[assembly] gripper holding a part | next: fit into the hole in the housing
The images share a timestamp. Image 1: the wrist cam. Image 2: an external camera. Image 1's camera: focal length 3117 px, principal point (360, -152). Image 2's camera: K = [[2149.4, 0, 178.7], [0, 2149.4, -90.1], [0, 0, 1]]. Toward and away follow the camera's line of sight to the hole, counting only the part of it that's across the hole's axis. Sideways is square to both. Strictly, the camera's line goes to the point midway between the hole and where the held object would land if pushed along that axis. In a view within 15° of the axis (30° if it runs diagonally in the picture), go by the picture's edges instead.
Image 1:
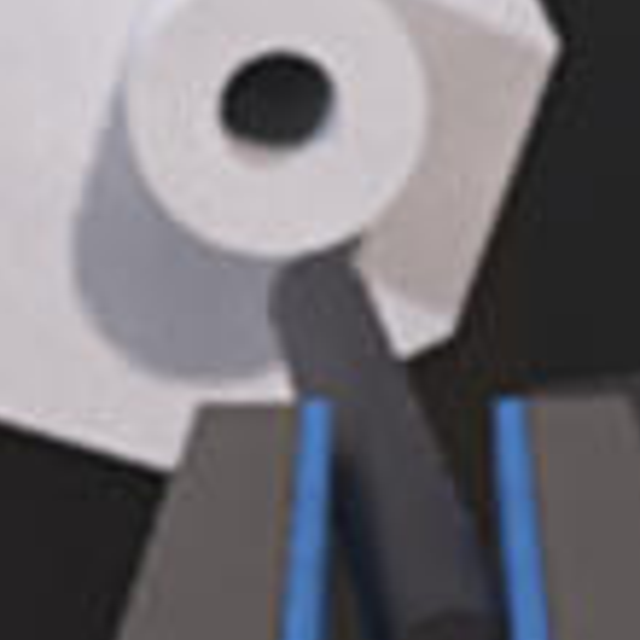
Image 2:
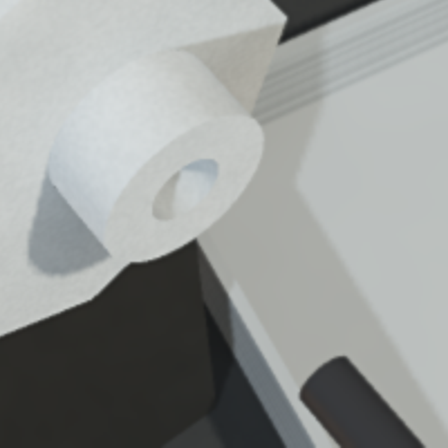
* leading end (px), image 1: (319, 302)
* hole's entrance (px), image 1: (279, 111)
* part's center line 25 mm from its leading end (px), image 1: (364, 427)
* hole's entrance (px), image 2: (185, 189)
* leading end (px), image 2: (323, 378)
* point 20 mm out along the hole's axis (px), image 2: (293, 313)
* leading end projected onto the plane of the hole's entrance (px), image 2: (189, 222)
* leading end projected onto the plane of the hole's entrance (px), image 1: (283, 203)
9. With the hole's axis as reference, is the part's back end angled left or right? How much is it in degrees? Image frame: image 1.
0°
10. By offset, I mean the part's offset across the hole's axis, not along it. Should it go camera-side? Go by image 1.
Yes.
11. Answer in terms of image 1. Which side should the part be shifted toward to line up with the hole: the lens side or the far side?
the lens side
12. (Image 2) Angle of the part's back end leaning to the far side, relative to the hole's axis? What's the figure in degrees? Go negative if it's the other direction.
0
